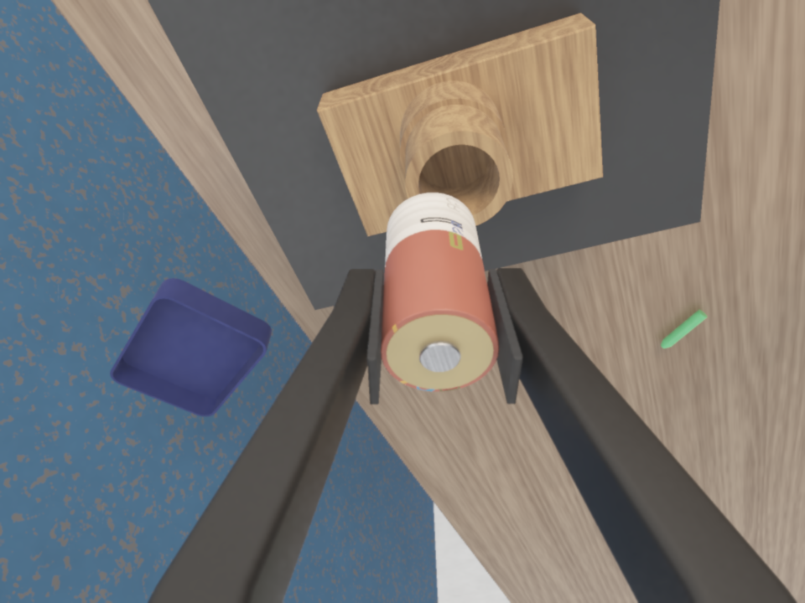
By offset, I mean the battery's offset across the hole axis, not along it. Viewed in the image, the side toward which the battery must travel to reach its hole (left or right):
Right
